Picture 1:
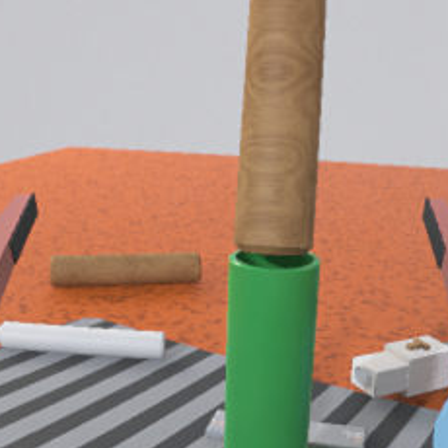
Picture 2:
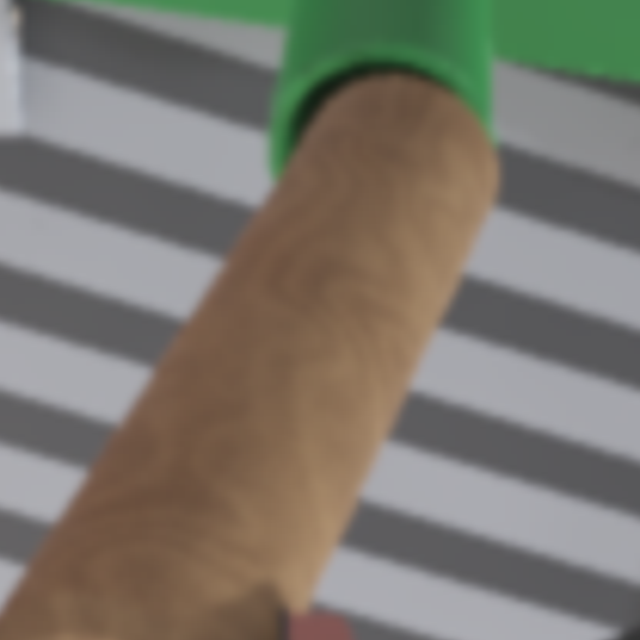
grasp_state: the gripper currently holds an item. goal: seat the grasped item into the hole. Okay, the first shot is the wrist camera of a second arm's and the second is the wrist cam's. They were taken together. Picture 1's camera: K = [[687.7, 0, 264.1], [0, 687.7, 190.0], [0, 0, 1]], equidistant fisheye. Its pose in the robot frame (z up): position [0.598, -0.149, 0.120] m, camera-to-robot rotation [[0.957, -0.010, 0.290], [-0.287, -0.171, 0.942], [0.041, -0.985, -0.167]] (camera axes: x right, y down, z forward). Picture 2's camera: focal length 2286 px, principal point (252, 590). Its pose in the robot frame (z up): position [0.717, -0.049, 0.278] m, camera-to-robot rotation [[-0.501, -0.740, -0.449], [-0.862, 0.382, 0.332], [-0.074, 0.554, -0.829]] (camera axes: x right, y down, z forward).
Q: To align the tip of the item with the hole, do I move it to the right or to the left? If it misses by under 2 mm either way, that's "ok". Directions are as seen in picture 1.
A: ok
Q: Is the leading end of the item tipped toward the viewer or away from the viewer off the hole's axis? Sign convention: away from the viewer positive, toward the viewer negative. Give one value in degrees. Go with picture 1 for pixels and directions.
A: -12
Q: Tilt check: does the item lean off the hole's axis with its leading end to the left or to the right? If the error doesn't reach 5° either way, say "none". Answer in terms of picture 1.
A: none
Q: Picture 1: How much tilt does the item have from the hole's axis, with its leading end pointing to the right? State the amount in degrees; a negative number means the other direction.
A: -1
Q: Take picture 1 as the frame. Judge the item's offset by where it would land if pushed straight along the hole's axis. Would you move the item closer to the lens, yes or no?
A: No
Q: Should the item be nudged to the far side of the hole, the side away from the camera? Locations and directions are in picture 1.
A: Yes
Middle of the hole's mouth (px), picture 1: (274, 257)
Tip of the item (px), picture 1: (272, 252)
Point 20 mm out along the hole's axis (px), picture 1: (278, 170)
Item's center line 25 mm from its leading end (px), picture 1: (279, 142)
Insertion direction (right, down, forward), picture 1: [-0.04, 0.99, 0.17]
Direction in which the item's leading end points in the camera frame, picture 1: [-0.06, 1.00, -0.04]
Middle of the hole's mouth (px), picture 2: (380, 154)
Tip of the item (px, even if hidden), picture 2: (405, 162)
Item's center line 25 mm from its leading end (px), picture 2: (337, 286)
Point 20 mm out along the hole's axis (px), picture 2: (373, 248)
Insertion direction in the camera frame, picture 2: [0.07, -0.55, 0.83]
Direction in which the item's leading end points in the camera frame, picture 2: [0.28, -0.55, 0.78]
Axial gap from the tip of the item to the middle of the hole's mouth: 1.6 mm
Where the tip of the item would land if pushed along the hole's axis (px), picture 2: (405, 154)
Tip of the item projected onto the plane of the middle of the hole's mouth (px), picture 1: (272, 260)
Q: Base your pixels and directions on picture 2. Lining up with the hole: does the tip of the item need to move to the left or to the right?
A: Left
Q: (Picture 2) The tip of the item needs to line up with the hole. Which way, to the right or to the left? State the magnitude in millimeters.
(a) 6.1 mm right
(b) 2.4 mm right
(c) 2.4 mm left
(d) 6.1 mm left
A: c
